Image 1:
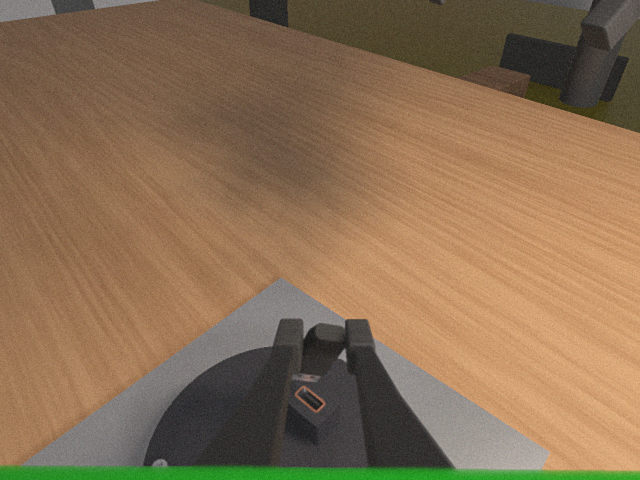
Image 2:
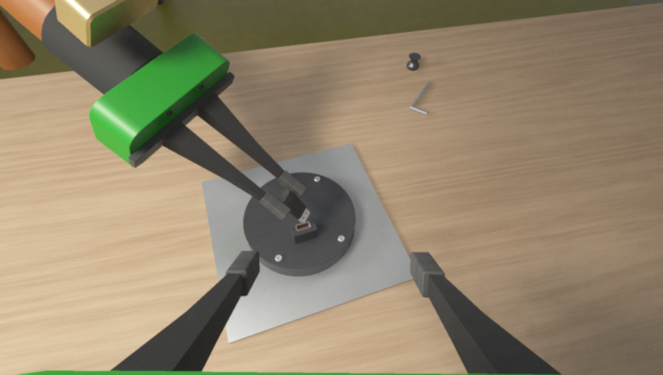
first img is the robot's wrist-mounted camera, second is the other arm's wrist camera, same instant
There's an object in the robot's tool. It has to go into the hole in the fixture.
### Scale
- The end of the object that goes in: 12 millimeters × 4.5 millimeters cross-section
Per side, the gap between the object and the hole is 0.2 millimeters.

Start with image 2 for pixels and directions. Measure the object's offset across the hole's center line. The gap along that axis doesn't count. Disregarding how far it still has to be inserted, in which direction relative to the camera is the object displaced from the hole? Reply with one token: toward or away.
away
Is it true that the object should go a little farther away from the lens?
No
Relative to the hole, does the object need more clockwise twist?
Yes.
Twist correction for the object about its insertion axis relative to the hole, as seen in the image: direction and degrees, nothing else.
clockwise 41°
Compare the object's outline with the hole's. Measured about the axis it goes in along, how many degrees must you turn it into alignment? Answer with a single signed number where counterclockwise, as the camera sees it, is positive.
-41 degrees
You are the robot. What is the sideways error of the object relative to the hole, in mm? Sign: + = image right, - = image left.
+3 mm
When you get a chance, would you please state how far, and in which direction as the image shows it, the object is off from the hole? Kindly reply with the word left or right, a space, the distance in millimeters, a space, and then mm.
right 3 mm
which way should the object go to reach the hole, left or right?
left
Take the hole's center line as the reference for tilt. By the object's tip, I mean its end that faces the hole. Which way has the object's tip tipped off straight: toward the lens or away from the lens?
Away from the lens, by 3°.
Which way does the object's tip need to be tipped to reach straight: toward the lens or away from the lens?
Toward the lens, by 3°.
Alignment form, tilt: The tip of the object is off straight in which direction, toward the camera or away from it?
The tip is off straight by 3° away from the camera.
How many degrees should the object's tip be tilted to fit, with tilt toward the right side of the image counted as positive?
-20°
